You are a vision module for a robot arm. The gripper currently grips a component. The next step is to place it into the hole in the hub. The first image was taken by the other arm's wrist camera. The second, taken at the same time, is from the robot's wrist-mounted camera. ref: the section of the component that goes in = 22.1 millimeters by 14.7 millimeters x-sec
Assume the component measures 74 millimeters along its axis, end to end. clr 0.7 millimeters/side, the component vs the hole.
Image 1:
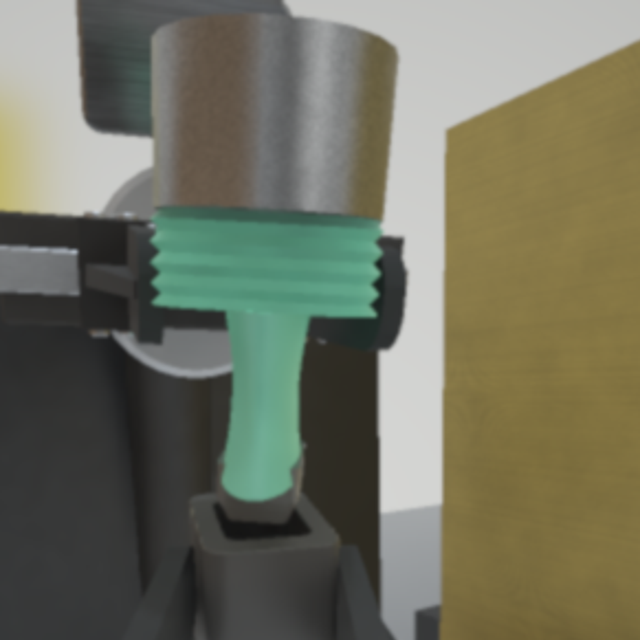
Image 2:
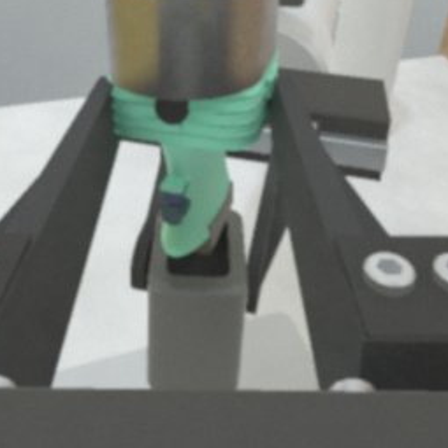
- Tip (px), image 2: (199, 232)
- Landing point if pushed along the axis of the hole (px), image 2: (198, 240)
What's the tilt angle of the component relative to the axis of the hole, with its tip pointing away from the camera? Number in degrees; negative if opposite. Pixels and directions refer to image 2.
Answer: -1.3
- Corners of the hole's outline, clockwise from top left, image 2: (172, 217), (226, 219), (229, 277), (166, 274)
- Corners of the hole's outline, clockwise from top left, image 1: (211, 502), (286, 497), (313, 534), (227, 541)
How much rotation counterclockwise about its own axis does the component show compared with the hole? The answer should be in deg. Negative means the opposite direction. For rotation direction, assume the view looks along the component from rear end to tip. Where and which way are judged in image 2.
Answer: -16.3
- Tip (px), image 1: (261, 507)
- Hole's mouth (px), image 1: (259, 517)
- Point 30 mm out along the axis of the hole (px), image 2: (203, 150)
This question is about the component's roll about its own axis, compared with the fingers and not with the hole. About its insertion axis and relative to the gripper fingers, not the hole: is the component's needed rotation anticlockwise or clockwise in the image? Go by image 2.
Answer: anticlockwise
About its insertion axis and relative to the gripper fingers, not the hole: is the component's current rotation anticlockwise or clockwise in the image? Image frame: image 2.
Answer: clockwise
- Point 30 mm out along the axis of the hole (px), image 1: (257, 363)
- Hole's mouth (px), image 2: (198, 245)
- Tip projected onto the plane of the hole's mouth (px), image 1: (261, 520)
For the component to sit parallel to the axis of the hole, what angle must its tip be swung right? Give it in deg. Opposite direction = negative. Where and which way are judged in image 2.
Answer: -2.8
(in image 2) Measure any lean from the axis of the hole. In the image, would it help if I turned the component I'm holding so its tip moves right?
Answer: No
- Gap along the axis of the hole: 2.7 mm
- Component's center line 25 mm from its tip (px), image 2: (198, 152)
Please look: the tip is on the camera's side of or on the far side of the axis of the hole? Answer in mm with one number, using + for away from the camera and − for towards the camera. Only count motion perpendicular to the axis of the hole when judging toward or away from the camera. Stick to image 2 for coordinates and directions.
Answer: 1.9
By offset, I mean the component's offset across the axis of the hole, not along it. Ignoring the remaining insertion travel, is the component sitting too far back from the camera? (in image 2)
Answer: Yes.
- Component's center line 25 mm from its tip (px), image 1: (266, 378)
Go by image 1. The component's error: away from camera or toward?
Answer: Toward the camera.
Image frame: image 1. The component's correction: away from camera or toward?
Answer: Away from the camera.
